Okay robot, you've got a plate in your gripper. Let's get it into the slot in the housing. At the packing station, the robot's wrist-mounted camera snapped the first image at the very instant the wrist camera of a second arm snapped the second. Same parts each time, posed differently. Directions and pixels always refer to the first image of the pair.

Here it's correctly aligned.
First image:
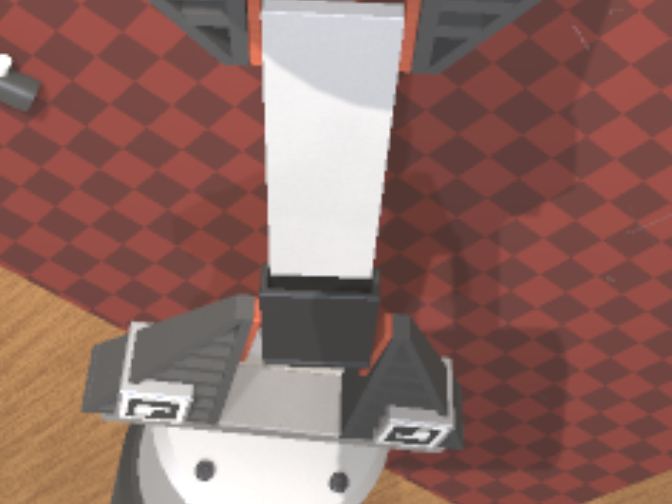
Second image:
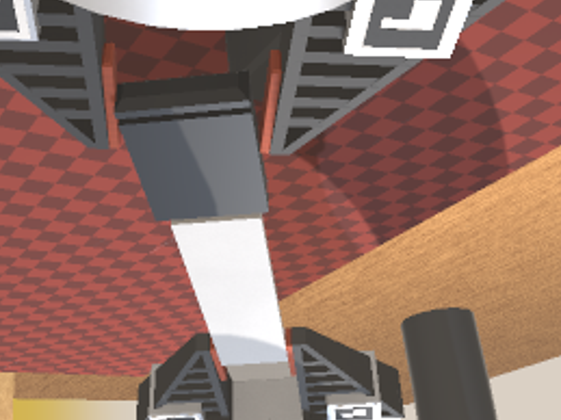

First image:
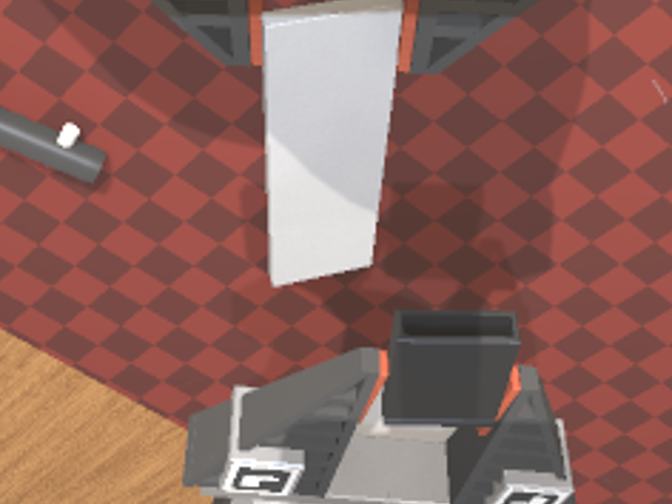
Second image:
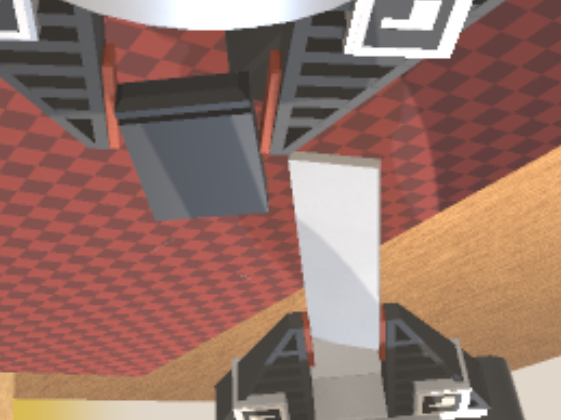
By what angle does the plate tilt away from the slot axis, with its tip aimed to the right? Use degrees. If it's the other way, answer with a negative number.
-1
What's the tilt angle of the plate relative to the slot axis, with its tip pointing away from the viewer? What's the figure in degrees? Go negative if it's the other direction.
+6
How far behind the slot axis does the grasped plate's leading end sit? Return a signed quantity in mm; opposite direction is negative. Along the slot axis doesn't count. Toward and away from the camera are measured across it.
+6.6
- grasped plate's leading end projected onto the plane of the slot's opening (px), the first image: (320, 275)
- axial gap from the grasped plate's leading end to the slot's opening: 1.9 mm

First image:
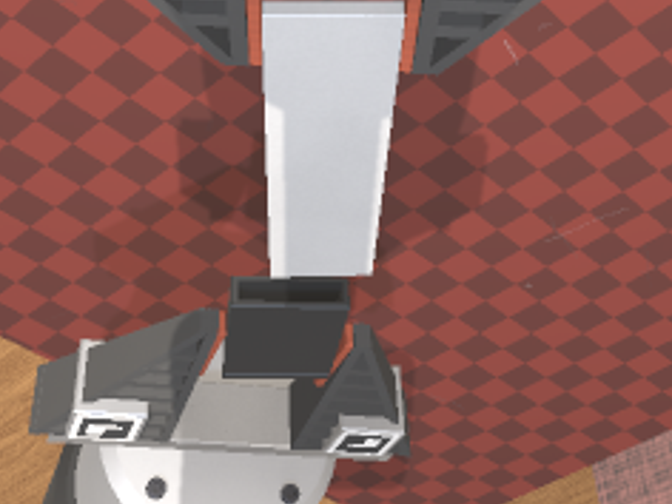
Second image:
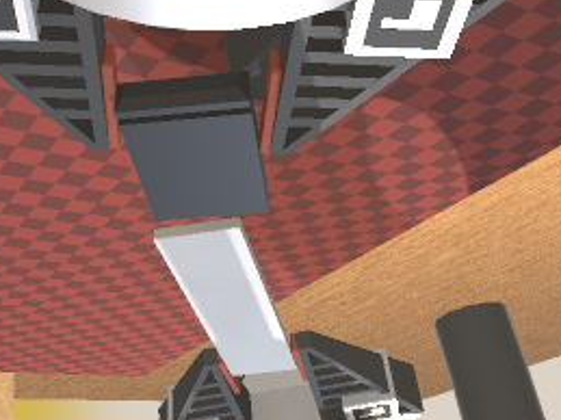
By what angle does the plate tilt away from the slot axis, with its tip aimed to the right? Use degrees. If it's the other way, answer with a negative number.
+5
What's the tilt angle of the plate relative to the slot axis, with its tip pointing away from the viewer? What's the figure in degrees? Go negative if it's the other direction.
+2
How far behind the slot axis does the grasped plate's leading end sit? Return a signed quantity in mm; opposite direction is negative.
+1.2
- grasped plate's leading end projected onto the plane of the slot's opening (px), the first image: (315, 291)
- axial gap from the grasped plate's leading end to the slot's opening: 9.1 mm

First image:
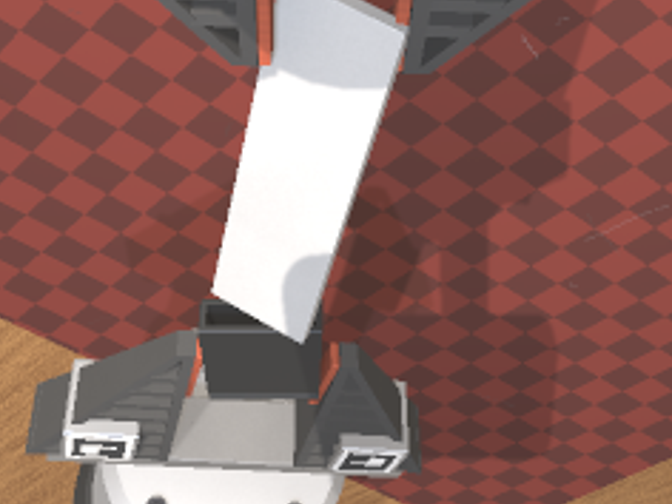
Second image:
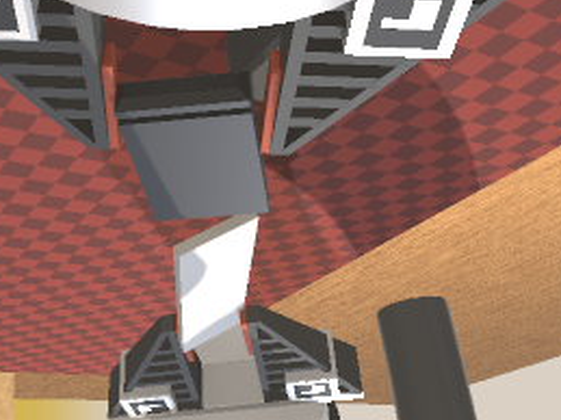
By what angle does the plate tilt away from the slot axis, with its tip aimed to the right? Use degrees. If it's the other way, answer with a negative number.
-11
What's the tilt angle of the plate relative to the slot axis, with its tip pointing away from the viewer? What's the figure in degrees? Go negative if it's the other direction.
-8
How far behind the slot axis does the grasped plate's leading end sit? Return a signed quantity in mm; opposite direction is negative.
-2.8
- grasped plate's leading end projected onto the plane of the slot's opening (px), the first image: (260, 328)
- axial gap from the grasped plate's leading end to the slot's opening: 6.7 mm

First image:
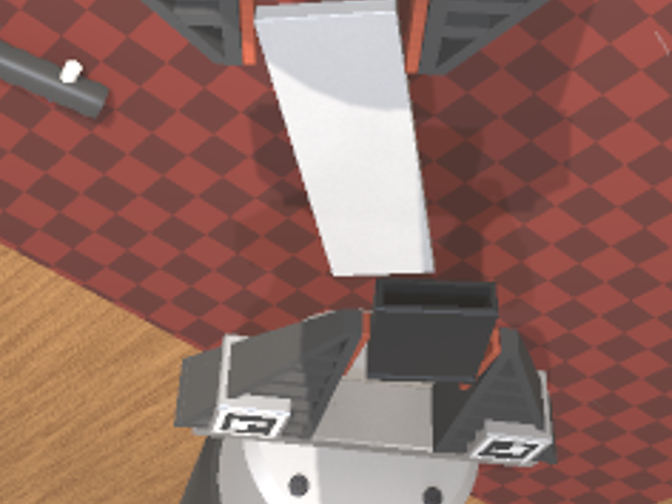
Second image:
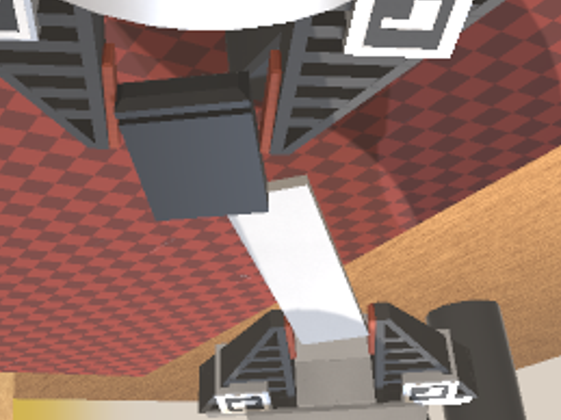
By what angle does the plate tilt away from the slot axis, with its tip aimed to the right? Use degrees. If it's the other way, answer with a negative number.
+10
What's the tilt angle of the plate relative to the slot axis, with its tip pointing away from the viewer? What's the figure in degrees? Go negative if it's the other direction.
+2
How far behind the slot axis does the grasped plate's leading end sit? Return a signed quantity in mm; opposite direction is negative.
+2.5
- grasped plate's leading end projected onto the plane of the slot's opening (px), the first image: (383, 272)
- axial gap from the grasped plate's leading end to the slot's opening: 1.9 mm
